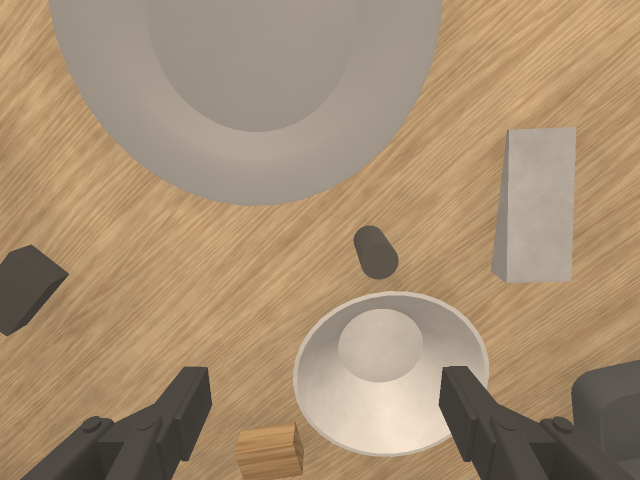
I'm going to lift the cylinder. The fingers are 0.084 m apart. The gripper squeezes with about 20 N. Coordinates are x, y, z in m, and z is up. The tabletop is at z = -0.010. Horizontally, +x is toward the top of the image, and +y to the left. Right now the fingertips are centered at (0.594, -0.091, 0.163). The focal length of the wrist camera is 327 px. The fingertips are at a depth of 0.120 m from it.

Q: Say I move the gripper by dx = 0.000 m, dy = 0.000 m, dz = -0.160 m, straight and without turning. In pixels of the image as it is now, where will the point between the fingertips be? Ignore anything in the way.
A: (324, 251)

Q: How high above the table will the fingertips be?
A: 0.014 m

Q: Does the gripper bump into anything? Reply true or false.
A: true
